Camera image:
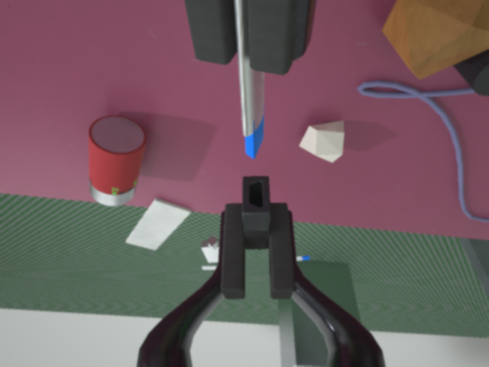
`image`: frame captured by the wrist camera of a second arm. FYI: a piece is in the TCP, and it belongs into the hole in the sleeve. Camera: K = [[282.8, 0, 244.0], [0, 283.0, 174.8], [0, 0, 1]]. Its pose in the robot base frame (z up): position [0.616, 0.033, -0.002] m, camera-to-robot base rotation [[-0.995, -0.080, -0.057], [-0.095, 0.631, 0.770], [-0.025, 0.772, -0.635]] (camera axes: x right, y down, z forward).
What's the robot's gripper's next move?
Twist the piece 19.0° anticlockwise, as seen from its rear end. Move the piece 4.8 mm nearer to the camera. Then guide it straight in.
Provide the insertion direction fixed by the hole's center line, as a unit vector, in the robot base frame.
[-0.14, 0.99, -0.06]
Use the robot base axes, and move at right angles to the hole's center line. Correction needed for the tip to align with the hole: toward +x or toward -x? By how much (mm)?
0.3 mm -x
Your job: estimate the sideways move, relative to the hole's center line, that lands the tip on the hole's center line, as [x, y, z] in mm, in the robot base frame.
[-0.3, 0.2, 4.8]
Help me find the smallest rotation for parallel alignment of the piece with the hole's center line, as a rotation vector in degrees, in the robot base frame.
[0, 0, 0]
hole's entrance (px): (256, 193)
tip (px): (254, 147)
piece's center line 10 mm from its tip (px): (253, 114)
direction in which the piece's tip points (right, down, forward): [0.04, 0.59, 0.80]
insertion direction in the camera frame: [0.04, 0.59, 0.81]
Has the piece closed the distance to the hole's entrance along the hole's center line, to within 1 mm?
no
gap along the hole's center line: 12.5 mm
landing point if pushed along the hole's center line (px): (254, 178)
